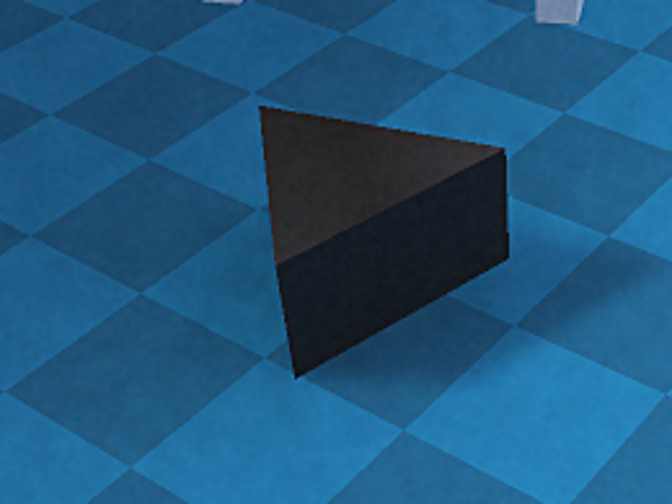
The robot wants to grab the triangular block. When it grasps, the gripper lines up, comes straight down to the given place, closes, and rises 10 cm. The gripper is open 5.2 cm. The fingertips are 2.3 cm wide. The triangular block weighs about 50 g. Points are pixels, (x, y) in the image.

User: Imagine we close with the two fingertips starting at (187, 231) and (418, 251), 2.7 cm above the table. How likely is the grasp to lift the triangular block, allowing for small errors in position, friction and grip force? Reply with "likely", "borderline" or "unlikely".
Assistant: borderline
